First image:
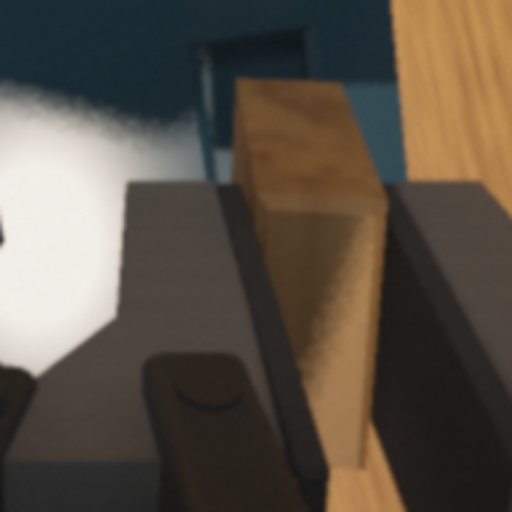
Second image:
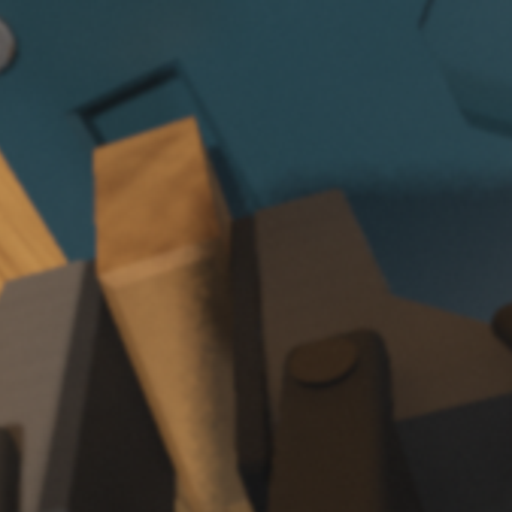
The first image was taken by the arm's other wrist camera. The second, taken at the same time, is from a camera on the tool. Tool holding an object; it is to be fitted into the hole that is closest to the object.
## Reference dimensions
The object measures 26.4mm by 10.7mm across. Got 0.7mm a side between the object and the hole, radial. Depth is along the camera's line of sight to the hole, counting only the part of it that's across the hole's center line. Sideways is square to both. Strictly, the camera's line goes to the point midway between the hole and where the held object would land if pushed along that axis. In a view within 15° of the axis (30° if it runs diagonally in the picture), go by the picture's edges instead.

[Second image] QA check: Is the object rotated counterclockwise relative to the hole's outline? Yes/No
No

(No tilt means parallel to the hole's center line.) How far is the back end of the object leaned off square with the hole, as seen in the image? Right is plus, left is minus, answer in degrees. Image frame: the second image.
6°

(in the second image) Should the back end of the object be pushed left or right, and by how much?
Left, 6°
